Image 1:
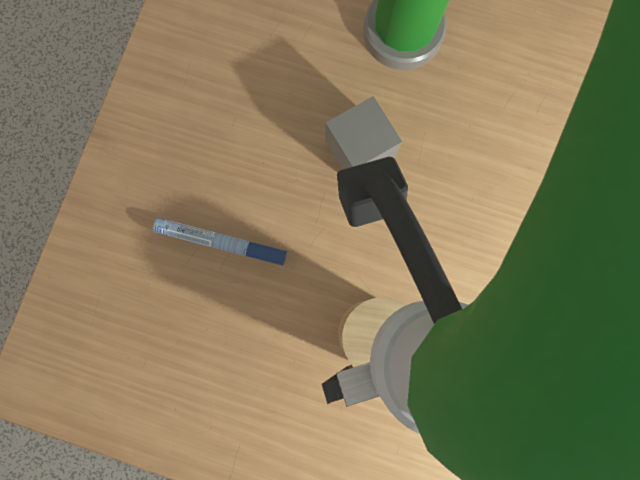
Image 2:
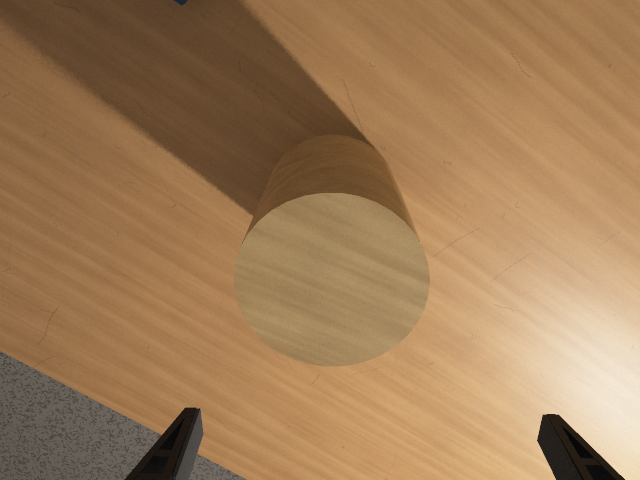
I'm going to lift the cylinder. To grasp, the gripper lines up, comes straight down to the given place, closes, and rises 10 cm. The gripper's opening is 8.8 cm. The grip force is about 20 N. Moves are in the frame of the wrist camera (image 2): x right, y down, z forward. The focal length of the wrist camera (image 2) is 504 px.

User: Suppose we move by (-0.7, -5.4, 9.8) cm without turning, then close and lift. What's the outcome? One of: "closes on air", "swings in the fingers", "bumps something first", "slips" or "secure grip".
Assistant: secure grip
